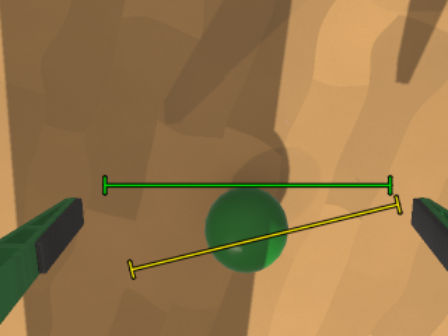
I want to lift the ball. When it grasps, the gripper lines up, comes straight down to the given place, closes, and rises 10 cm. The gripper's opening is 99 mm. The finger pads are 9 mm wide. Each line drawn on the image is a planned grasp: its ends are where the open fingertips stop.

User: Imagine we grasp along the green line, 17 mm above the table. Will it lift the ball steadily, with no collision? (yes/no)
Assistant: no
